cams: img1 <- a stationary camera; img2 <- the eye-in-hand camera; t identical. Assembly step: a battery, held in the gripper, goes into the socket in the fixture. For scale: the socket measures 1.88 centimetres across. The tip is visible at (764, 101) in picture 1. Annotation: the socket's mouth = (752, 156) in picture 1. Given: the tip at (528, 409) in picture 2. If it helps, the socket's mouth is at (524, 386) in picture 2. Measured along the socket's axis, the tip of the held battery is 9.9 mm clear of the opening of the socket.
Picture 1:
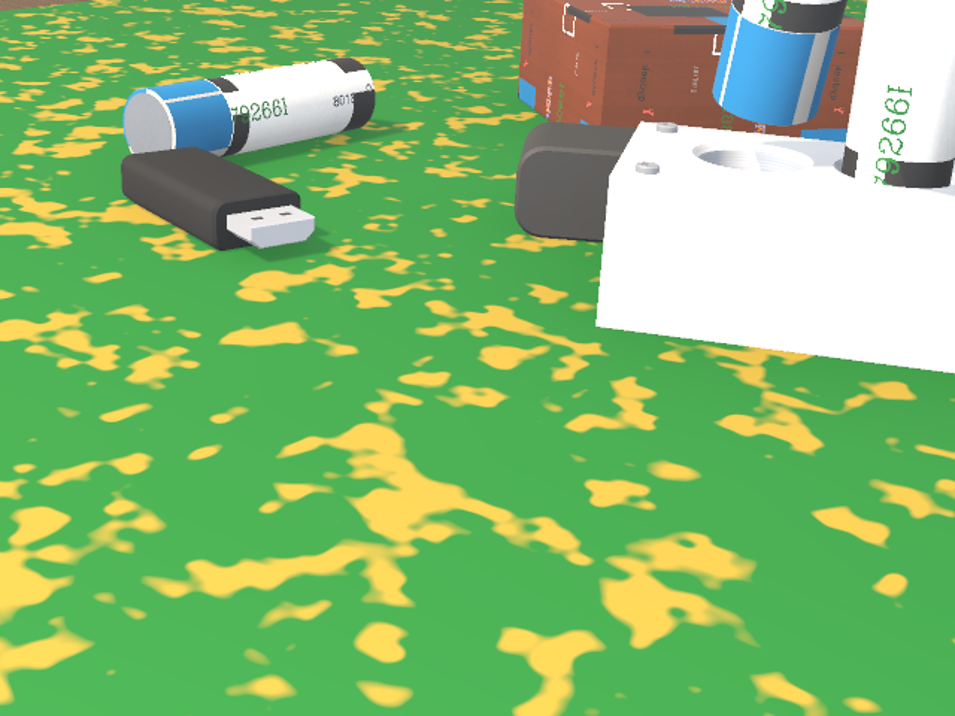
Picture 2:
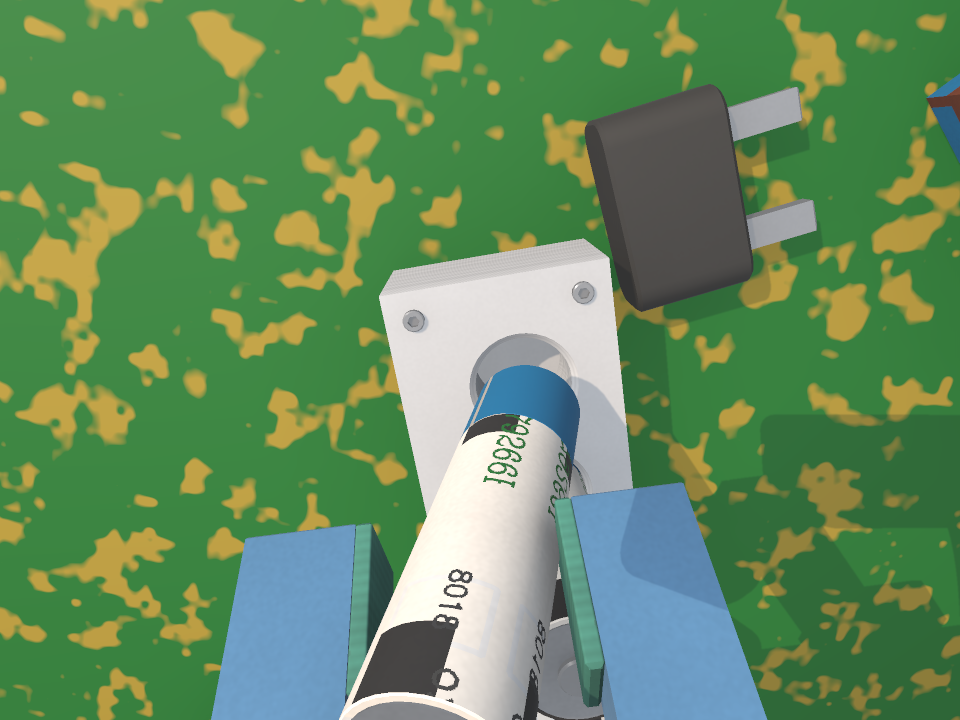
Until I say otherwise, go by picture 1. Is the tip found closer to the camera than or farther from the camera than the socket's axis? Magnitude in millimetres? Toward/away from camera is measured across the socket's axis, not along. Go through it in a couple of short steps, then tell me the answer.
Picture 1: tip at (764, 101), socket at (752, 156)
Picture 2: tip at (528, 409), socket at (524, 386)
Let g be the gap along the axis, d the offset away from picture 1's camera, and s the offset to the right in picture 1
s ≈ 0.8 mm
In picture 1 it looks 9.5 mm out along the axis: 0.97 g + 0.23 d = 9.5
In picture 2 it looks -0.3 mm across the axis (right is positive): 1.0 d - 0.07 s = -0.3
Solving: g = 9.9 mm, d = -0.2 mm
Answer: closer, 0.2 mm
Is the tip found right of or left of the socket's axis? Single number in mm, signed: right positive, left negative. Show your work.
Tip at (764, 101), socket at (752, 156)
Gap along the axis ≈ 9.9 mm
Pushed straight in, it lands at (757, 157)
Its miss has a component of 4.8 px right
Scale that way ≈ 5.78 px/mm
Offset = 4.8 / 5.78 = 0.8 mm
Answer: 0.8
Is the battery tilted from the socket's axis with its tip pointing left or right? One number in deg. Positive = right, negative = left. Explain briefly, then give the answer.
Tip at (764, 101)
10 mm back along its center line: (777, 48)
If it were straight, that would be at (772, 43)
The difference has a component of 5.8 px right
At about 6.0 px/mm, that's 5.8 / 6.0 = 1.0 mm
Its back end leans asin(1.0 / 10) = 6° that way, so its tip points left
Answer: -6
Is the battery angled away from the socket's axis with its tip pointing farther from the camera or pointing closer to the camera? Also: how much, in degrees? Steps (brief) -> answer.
If it were straight, the battery would be seen about 79° from end-on
It's seen about 64° from end-on
Its back end leans 79 - 64 = 15° closer to the camera, so its tip points farther from the camera
Answer: farther, 15°
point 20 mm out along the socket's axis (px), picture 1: (767, 41)
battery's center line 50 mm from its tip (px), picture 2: (465, 633)
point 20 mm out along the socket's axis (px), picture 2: (535, 428)
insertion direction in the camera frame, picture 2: [-0.02, -0.31, 0.95]
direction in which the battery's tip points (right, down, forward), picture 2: [0.21, -0.43, 0.88]
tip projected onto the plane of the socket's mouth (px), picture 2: (523, 390)
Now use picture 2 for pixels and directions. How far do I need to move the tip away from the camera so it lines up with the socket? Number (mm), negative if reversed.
-0.8
